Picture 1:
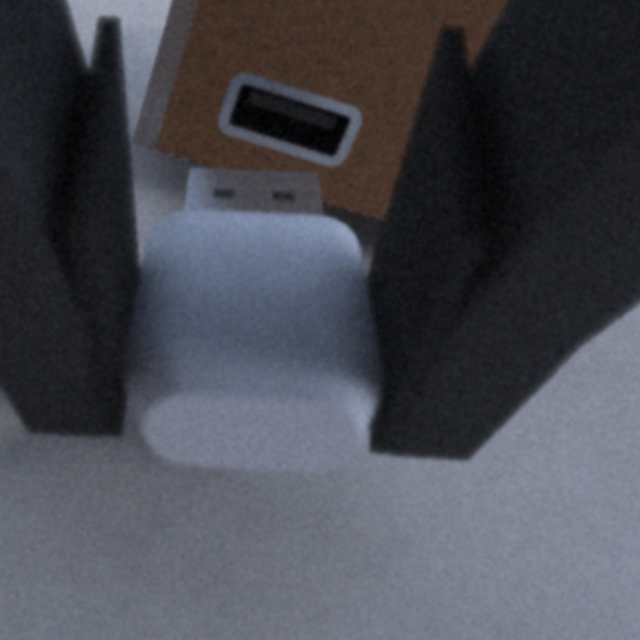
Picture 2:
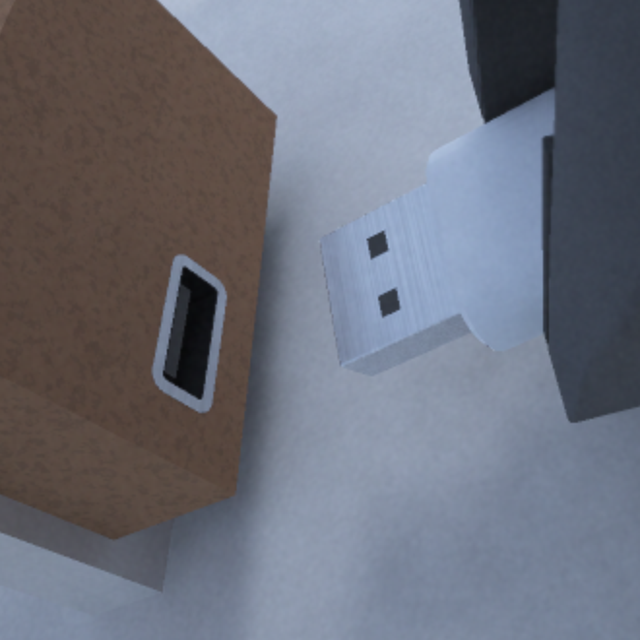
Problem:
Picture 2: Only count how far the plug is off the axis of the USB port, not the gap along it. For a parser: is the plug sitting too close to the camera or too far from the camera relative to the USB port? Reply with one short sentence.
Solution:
It is too close to the camera.

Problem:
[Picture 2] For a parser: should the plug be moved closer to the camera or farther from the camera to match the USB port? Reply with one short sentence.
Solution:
It should be moved farther from the camera.

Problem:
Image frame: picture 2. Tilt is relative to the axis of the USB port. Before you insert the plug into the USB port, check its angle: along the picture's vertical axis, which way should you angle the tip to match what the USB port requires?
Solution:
Up

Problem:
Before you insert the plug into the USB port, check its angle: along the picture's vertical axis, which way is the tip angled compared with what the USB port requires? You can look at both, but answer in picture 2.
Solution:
Down

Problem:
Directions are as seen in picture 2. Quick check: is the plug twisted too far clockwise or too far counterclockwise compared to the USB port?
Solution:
counterclockwise

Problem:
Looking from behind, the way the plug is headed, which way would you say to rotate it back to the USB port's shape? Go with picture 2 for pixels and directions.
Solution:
Clockwise.

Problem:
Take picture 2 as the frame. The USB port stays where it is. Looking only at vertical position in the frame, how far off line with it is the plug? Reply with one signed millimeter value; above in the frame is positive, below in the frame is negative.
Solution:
-3.4 mm

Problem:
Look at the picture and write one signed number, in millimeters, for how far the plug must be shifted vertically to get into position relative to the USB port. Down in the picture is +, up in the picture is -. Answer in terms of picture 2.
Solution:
-3.4 mm

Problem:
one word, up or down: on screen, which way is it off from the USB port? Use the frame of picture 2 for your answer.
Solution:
down
